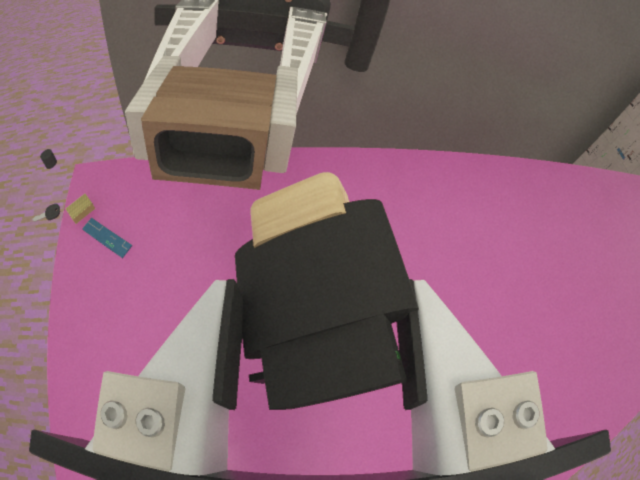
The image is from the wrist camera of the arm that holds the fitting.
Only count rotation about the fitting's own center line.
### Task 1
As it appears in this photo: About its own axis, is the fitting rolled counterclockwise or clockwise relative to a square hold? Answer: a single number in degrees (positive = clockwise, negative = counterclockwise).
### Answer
-21.1

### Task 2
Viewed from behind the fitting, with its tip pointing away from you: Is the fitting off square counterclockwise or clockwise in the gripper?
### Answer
Counterclockwise

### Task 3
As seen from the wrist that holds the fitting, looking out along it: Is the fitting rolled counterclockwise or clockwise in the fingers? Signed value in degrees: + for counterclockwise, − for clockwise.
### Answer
+21.1
